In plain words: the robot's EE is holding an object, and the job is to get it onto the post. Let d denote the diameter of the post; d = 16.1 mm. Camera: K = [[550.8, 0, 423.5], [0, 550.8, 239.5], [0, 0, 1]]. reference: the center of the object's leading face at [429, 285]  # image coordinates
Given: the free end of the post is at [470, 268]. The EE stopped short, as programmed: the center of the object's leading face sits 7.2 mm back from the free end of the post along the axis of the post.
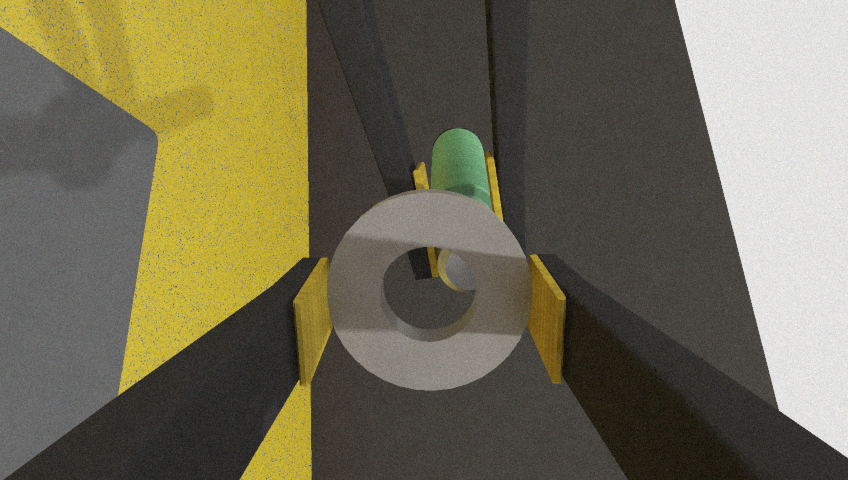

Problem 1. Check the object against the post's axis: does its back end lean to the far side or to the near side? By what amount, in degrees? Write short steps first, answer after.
If it were straight, the object would be seen about 29° from end-on
It's seen about 16° from end-on
Its back end leans 29 - 16 = 13° to the near side, so its leading end points to the far side
=> 13° to the near side

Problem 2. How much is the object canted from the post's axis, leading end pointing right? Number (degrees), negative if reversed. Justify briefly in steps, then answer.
Leading end at [429, 285]
10 mm back along its center line: [428, 298]
If it were straight, that would be at [428, 307]
The difference has a component of 0.3 px right
At about 4.63 px/mm, that's 0.3 / 4.63 = 0.1 mm
Its back end leans asin(0.1 / 10) = 1° that way, so its leading end points left
=> -1

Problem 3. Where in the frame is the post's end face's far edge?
[470, 290]

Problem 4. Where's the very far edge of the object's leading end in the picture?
[433, 375]

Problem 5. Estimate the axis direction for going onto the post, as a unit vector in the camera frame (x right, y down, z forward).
[0.03, -0.41, 0.91]

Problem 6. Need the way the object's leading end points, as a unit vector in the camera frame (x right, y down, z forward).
[0.03, -0.19, 0.98]

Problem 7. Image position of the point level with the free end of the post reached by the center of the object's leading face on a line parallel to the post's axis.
[430, 271]

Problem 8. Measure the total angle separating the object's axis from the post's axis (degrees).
13
